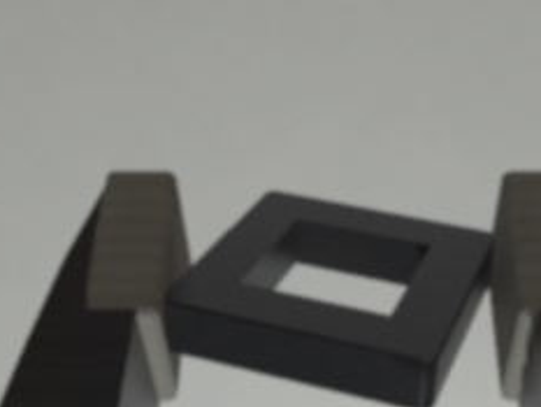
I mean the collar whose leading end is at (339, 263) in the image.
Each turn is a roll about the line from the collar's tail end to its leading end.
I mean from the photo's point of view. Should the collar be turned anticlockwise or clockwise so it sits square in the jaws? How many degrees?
Anticlockwise, 19.3°
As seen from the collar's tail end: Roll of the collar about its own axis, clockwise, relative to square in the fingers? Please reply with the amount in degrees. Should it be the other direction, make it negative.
-19.3
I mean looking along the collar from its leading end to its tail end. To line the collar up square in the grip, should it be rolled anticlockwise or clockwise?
Anticlockwise
